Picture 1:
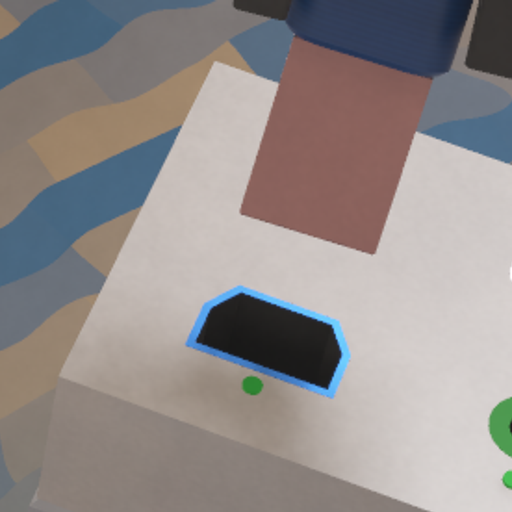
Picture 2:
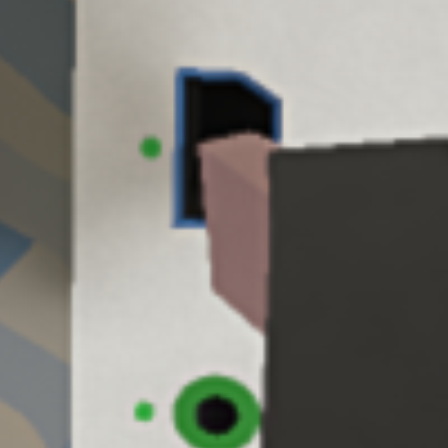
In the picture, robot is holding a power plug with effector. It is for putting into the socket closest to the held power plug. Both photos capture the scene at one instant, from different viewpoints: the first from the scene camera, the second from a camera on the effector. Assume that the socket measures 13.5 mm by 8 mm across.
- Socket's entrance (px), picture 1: (273, 337)
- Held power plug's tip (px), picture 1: (309, 222)
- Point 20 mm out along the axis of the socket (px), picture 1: (310, 196)
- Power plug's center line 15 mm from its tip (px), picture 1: (357, 73)
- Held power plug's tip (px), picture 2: (246, 207)
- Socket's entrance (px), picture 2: (227, 151)
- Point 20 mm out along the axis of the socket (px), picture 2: (208, 229)
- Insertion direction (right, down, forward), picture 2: [0.01, -0.35, 0.94]
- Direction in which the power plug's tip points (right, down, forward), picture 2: [-0.47, -0.34, 0.82]
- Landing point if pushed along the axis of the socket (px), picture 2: (256, 155)
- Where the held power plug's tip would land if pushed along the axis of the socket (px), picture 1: (283, 318)
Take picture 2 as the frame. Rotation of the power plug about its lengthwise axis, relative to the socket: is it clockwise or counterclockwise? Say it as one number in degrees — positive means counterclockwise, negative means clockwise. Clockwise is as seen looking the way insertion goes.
6.9
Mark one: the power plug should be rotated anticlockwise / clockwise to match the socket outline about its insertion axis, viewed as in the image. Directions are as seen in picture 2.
clockwise
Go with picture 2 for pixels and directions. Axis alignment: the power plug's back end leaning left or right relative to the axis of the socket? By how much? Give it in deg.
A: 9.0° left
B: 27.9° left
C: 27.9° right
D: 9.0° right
C
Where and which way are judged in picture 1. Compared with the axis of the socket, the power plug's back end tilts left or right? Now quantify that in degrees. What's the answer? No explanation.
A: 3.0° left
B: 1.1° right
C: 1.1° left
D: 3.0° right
D
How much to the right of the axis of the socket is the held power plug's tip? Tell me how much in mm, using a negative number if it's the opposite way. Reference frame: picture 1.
0
